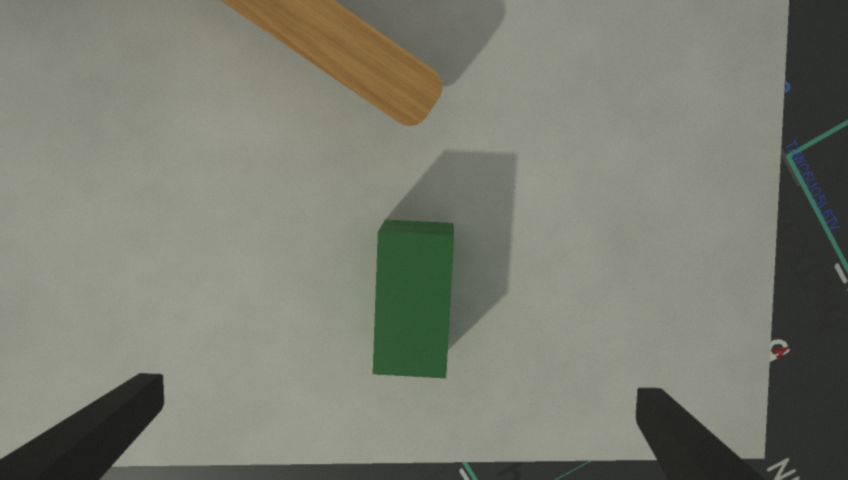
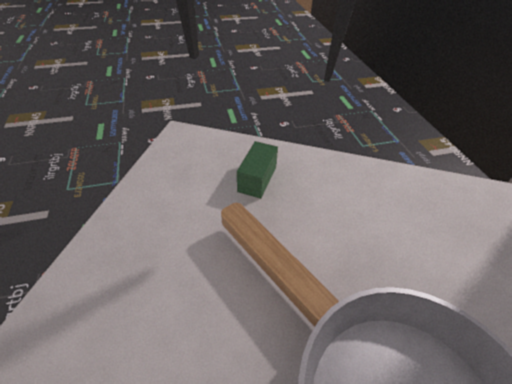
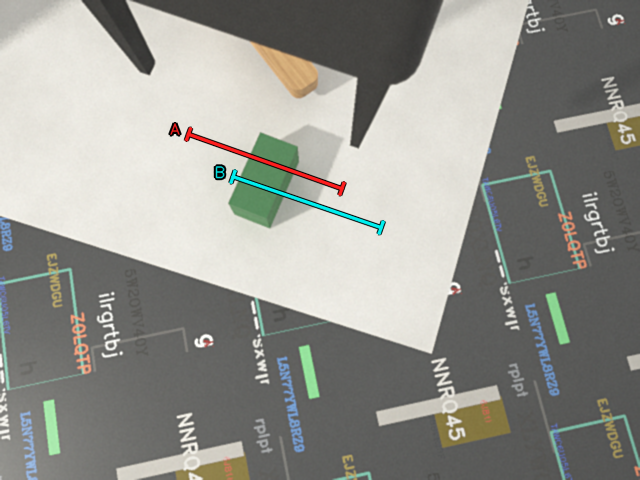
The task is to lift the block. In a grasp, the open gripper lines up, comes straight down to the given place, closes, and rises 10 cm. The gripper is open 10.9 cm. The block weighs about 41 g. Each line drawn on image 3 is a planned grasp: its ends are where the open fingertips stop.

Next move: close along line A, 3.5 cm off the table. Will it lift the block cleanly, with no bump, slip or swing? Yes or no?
No
